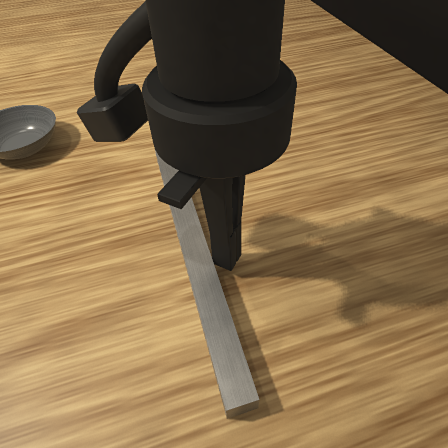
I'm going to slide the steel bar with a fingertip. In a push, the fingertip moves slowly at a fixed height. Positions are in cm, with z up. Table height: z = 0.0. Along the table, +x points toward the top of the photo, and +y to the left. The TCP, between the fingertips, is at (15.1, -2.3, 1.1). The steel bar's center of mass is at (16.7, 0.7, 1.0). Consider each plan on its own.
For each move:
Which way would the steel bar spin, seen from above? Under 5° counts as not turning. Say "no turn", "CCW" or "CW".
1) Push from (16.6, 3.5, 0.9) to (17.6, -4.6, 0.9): CW
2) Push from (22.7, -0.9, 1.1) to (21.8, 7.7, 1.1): CCW
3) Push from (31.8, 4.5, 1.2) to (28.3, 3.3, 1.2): no turn
